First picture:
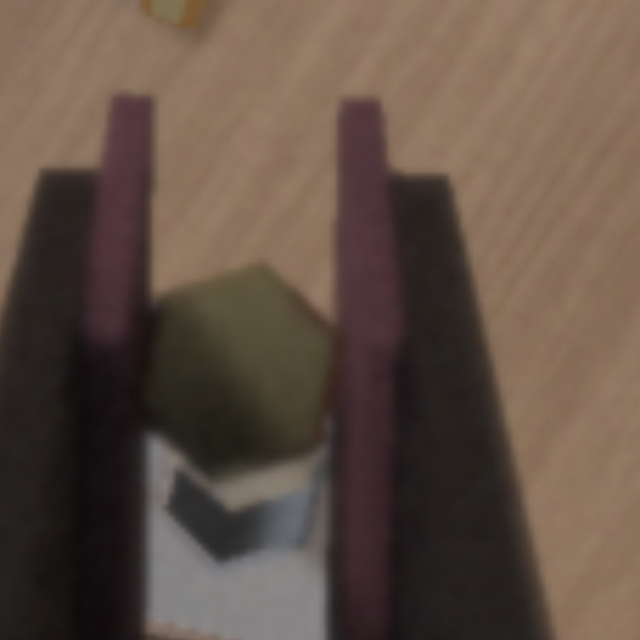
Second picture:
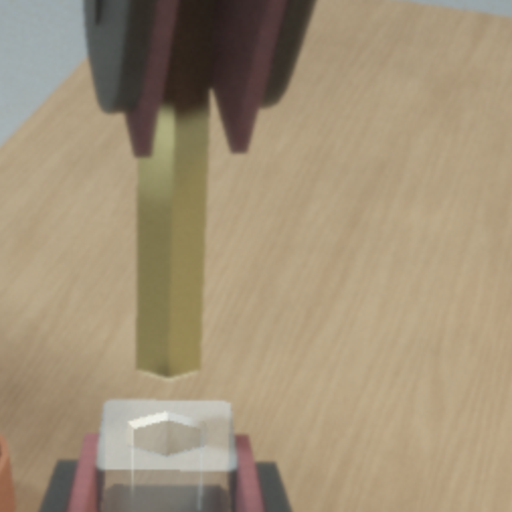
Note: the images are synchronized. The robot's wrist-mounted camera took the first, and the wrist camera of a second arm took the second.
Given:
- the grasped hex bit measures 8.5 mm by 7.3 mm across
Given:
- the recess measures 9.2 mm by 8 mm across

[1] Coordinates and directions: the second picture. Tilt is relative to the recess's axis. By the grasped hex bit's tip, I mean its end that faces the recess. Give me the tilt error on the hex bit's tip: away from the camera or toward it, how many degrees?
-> Away from the camera, 5°

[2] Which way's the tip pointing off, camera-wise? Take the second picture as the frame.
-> Away from the camera.

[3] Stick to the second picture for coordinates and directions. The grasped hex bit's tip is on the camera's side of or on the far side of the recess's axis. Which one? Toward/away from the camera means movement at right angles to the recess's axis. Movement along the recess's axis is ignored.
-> Far side

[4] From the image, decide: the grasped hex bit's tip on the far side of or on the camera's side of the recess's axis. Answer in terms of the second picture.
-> Far side

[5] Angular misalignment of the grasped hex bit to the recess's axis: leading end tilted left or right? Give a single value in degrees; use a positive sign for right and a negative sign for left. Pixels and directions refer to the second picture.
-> -1
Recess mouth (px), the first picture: (239, 479)
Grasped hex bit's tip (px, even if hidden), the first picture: (247, 431)
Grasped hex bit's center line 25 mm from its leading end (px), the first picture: (244, 408)
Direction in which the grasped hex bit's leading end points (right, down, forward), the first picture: [-0.02, 0.25, 0.97]
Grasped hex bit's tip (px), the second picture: (168, 364)
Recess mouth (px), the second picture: (167, 432)
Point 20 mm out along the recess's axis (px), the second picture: (168, 270)
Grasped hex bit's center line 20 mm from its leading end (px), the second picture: (171, 201)
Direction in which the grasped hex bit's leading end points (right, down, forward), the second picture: [-0.03, 0.90, 0.42]
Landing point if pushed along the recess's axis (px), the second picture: (167, 426)
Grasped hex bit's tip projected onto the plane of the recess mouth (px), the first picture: (246, 451)

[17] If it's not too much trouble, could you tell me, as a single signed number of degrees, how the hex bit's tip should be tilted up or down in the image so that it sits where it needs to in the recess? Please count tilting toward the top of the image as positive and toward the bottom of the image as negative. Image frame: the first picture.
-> -5°

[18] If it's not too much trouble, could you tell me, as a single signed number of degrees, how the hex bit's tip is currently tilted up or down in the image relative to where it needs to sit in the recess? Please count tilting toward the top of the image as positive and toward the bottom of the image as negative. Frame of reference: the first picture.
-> +5°

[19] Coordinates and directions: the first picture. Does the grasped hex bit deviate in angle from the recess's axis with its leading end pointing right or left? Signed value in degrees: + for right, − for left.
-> 1
